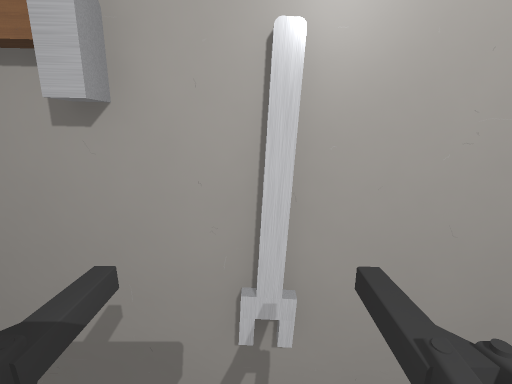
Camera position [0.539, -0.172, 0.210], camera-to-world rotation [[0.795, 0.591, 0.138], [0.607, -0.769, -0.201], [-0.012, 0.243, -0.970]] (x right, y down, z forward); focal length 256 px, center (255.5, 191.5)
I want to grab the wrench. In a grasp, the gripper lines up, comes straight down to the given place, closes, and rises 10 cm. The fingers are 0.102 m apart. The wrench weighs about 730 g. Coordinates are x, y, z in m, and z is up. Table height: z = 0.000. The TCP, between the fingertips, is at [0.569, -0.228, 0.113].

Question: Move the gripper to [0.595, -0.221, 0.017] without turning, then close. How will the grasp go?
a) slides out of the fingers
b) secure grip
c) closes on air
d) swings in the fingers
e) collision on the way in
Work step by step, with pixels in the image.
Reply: Open fingertips: [213, 221] and [341, 221]
Their height above the table: 0.017 m
Way in: clear.
Between the pads: nothing. They close 0.004 m short of it.
Answer: c
